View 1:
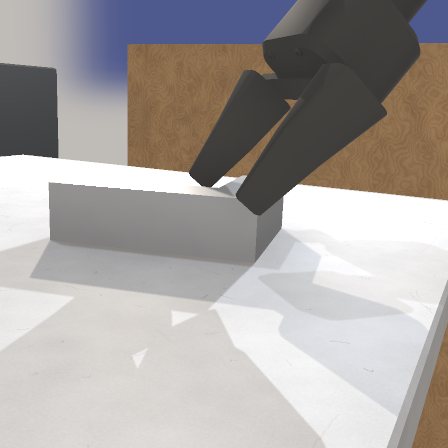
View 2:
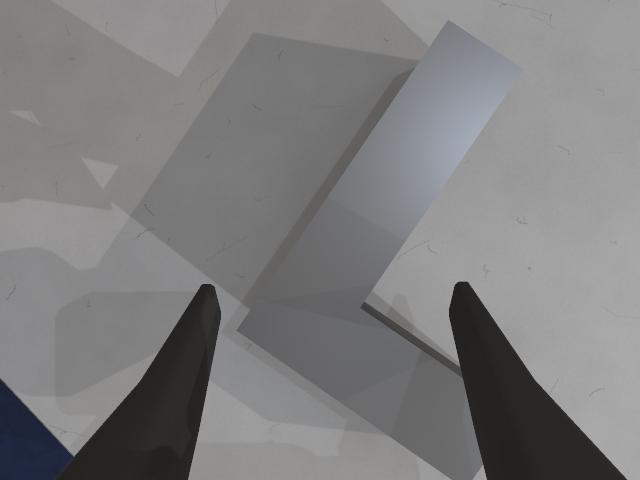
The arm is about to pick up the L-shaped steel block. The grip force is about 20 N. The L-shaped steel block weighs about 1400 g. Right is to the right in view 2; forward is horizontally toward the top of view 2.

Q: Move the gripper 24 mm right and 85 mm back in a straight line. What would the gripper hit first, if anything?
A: The L-shaped steel block
